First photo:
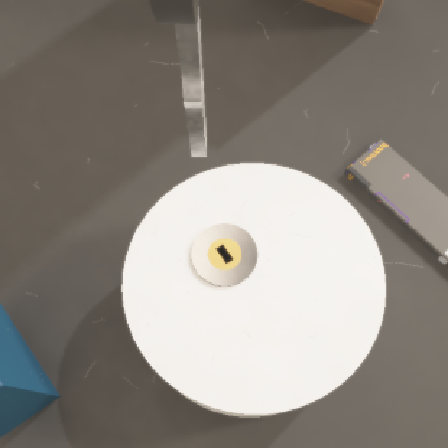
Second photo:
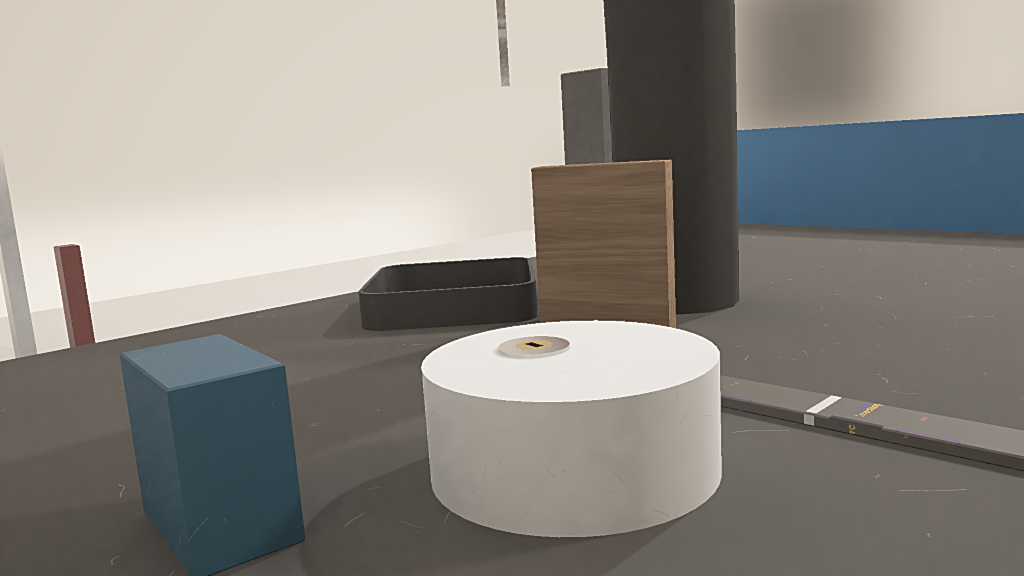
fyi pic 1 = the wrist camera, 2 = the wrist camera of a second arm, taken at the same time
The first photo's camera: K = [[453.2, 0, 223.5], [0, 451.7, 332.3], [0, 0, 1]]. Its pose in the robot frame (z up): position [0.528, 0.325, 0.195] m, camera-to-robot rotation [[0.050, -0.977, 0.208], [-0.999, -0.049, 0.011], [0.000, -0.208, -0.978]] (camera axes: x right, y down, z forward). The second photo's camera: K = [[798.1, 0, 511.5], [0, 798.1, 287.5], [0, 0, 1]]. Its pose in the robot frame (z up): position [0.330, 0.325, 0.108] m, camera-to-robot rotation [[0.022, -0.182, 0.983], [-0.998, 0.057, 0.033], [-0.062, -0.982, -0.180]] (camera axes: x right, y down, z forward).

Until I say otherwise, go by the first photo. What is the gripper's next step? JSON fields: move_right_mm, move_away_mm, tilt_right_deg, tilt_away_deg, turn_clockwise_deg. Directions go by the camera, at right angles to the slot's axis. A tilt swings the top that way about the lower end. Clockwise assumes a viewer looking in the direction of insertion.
{"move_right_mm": 5.1, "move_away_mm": 14.5, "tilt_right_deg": 0, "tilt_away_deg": 0, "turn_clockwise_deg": -34}
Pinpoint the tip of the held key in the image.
(199, 152)
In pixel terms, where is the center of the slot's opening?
(224, 254)
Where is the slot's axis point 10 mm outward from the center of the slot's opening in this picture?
(224, 243)
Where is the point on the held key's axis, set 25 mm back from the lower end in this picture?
(188, 27)
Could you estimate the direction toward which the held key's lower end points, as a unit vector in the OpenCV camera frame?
[0.00, 0.22, 0.98]
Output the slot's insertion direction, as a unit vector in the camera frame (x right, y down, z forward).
[0.00, 0.21, 0.98]
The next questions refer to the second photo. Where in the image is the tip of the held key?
(505, 86)
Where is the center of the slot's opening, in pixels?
(533, 344)
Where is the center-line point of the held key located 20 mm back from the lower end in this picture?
(501, 16)
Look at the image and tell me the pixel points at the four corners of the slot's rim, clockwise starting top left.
(523, 344), (531, 342), (544, 345), (536, 347)
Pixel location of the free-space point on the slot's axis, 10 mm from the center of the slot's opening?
(532, 315)
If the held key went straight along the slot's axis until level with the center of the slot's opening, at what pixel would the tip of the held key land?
(522, 357)
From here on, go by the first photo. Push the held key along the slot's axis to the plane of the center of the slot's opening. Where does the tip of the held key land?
(211, 292)
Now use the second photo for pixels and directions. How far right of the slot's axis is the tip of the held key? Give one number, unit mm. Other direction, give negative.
-4
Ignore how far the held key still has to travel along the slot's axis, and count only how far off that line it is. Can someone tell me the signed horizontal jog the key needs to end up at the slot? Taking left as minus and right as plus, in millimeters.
+4 mm
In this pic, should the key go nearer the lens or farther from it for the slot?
Farther
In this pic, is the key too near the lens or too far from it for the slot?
Too near
